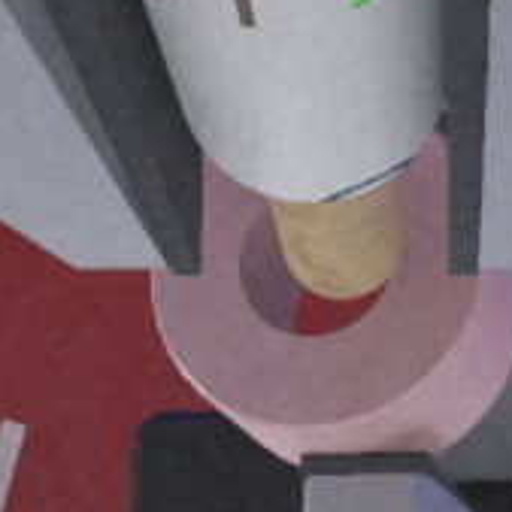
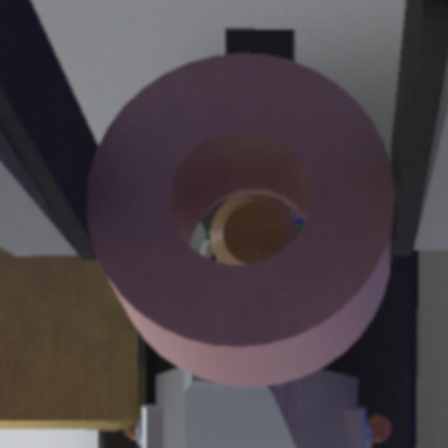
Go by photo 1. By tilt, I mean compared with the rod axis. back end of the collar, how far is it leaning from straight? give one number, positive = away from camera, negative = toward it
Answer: -5°
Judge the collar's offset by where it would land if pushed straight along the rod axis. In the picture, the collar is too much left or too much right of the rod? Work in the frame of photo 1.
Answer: Too much left
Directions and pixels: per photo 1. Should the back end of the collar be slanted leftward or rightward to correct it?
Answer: It should be slanted leftward.
